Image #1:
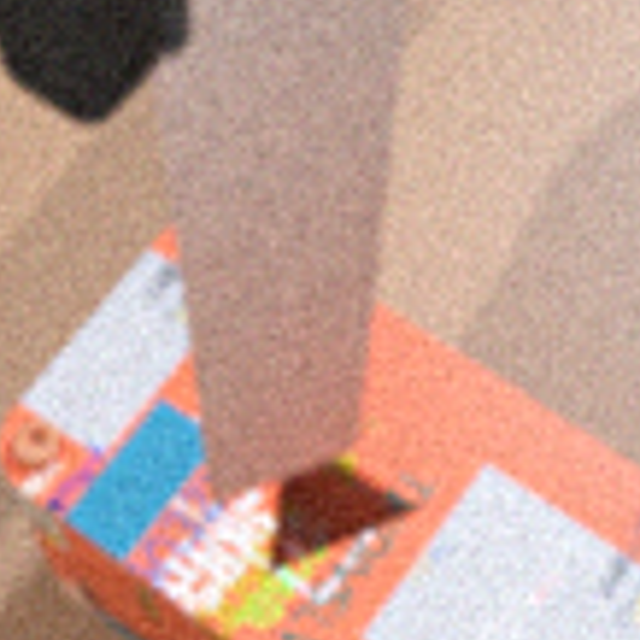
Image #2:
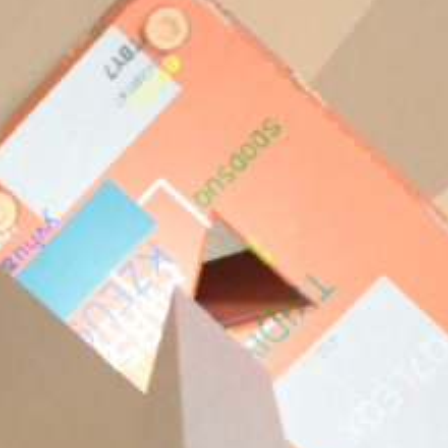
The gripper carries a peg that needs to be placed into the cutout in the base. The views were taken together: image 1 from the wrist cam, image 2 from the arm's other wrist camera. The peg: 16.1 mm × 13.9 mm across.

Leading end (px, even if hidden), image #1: (267, 440)
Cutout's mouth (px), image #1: (322, 501)
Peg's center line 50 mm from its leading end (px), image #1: (258, 179)
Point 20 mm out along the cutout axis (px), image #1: (325, 435)
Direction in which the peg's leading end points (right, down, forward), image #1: [0.07, 0.40, 0.92]
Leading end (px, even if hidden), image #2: (194, 351)
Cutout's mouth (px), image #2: (236, 289)
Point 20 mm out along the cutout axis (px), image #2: (244, 331)
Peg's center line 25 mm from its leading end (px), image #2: (202, 423)
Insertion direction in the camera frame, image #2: [0.05, -0.23, 0.97]
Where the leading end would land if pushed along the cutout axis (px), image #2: (190, 298)
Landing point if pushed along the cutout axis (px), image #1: (270, 518)
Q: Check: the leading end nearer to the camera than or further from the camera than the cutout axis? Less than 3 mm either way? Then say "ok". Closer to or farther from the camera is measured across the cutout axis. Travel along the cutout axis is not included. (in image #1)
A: ok
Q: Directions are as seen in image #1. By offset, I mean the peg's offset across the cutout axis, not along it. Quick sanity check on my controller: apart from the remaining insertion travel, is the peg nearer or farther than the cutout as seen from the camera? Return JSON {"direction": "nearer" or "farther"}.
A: {"direction": "nearer"}
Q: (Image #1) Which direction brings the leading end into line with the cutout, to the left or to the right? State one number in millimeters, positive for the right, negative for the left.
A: 6.0
